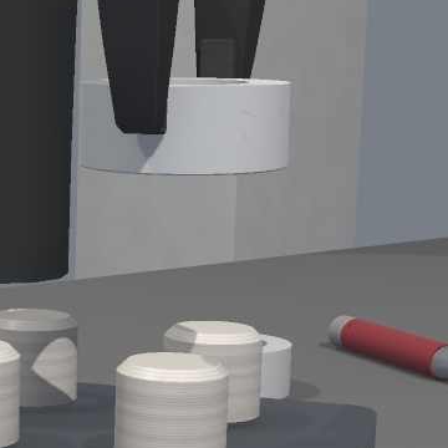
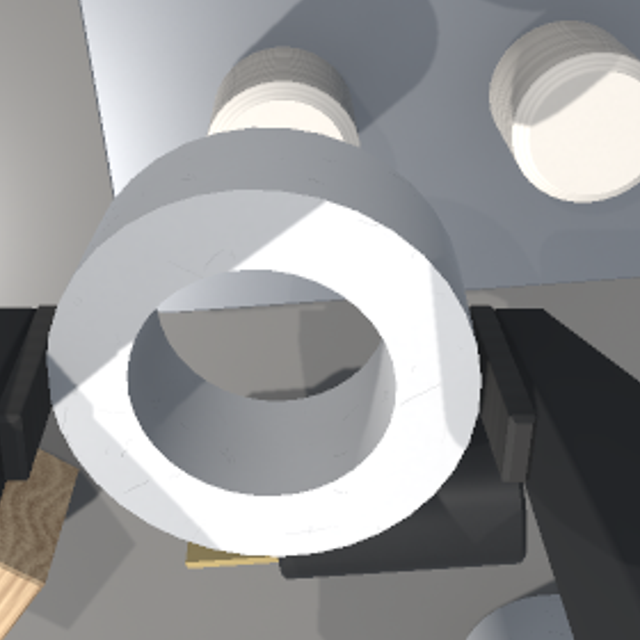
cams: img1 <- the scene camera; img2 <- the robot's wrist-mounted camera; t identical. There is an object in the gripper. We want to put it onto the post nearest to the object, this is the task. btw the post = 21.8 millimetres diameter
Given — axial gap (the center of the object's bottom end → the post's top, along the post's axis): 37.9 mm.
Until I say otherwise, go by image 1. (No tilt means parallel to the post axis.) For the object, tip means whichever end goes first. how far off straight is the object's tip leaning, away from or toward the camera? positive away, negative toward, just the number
+3°

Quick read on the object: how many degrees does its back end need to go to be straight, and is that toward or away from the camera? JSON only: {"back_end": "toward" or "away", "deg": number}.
{"back_end": "away", "deg": 3}

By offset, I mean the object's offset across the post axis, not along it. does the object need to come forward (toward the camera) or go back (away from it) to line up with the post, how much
back, 1.1 mm

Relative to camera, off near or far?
Near

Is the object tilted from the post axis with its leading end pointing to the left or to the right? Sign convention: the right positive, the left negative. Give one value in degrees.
1
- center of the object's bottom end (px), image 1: (182,164)
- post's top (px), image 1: (172,360)
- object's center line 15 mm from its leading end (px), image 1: (184,84)
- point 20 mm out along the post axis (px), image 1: (176,258)
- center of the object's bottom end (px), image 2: (271,303)
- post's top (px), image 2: (282,161)
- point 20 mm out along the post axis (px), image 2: (281,223)
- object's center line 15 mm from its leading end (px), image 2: (260,386)
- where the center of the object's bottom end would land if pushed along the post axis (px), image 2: (276,166)
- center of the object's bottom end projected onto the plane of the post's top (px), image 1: (175,361)
